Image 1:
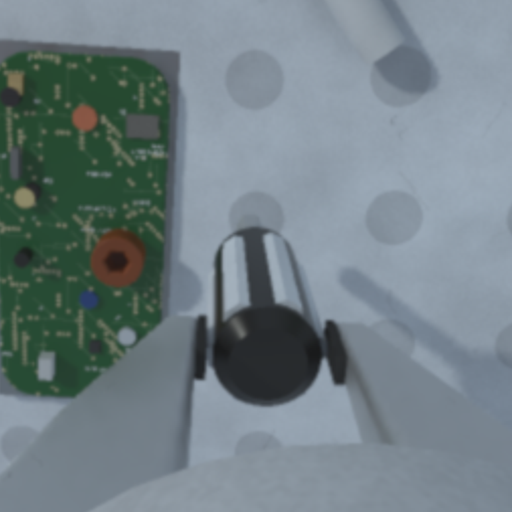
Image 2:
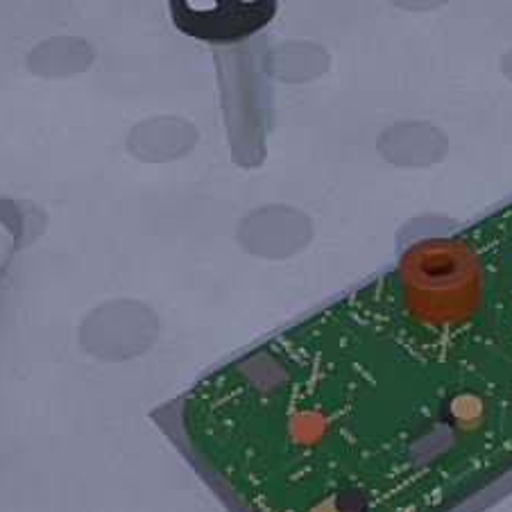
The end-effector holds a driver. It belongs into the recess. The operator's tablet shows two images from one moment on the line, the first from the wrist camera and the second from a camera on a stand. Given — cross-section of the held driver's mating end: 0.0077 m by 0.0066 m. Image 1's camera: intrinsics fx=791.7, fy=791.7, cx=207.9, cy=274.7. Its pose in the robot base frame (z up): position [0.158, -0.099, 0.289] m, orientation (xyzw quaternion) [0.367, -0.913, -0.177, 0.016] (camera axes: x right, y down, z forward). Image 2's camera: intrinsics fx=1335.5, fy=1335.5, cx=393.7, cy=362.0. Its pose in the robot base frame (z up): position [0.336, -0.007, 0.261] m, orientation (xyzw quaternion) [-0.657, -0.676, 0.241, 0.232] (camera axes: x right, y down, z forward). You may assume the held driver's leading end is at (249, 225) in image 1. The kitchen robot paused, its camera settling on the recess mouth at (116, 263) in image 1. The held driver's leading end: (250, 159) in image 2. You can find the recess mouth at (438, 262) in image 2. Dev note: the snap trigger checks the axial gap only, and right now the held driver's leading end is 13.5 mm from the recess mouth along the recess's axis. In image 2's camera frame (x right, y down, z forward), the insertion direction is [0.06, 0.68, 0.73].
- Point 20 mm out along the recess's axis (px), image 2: (434, 188)
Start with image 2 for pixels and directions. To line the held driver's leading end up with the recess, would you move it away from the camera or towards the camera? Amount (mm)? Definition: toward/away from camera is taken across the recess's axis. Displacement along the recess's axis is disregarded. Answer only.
24.0 mm towards
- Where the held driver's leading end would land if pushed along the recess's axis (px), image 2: (258, 208)
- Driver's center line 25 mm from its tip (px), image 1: (252, 251)
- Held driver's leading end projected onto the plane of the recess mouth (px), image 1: (247, 212)
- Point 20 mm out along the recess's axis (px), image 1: (108, 285)
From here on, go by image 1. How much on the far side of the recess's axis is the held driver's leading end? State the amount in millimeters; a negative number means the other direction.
-22.5
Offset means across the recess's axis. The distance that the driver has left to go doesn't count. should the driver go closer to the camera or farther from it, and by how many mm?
farther from the camera, 22.5 mm
